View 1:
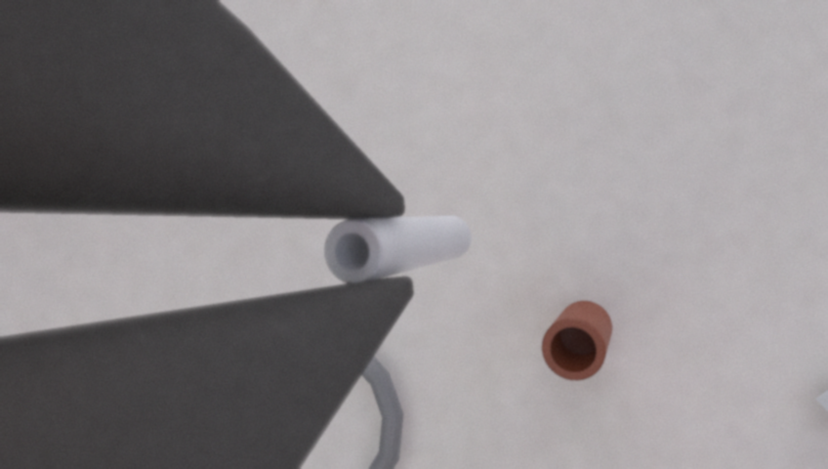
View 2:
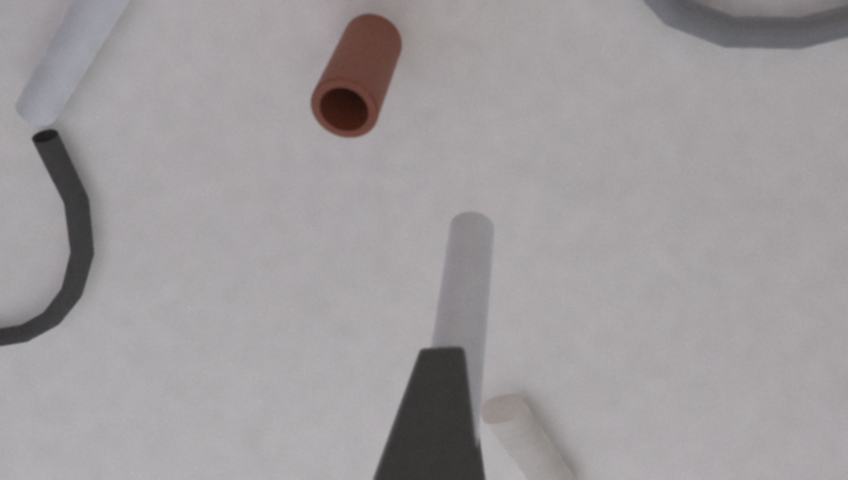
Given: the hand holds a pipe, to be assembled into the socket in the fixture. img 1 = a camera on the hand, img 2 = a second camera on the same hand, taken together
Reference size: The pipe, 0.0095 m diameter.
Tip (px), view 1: [450, 237]
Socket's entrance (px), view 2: [344, 109]
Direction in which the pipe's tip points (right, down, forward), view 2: [0.12, -0.66, 0.74]
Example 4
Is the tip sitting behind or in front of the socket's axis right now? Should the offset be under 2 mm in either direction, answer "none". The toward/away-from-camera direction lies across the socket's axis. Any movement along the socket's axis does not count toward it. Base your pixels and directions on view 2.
Behind
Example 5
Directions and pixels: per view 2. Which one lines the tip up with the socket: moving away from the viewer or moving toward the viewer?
Toward
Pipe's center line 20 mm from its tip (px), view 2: [463, 298]
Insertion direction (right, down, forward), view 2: [0.13, -0.66, 0.74]
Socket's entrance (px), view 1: [573, 349]
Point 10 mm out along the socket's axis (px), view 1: [567, 359]
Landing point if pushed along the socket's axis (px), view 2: [474, 211]
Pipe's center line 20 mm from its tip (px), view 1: [420, 241]
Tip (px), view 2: [472, 229]
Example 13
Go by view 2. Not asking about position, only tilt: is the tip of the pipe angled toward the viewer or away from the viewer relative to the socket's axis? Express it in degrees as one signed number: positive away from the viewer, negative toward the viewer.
0
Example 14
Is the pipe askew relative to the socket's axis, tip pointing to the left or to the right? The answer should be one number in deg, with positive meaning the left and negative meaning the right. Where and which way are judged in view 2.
0
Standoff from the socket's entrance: 5.8 mm
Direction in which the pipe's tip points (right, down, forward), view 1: [0.33, -0.03, 0.94]
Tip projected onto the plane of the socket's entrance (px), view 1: [457, 236]
